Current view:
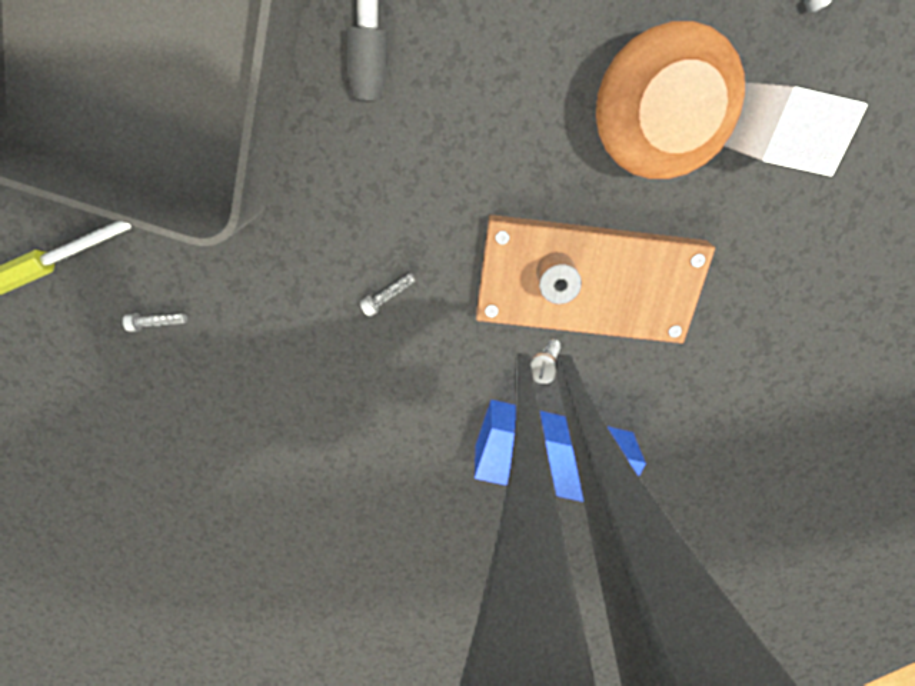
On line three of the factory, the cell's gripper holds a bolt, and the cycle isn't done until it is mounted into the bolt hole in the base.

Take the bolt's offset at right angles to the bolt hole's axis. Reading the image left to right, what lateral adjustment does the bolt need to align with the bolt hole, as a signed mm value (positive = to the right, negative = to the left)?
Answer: +8.1 mm
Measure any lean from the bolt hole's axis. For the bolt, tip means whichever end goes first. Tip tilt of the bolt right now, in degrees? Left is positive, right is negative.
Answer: -10°
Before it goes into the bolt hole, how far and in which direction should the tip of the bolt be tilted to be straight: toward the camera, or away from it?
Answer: 16° toward the camera
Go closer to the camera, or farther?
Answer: Closer.
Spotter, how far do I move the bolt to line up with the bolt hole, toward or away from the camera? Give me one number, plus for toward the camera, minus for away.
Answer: +2.5 mm
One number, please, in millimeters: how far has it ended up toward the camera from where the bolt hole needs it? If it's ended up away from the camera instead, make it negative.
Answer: -2.5 mm
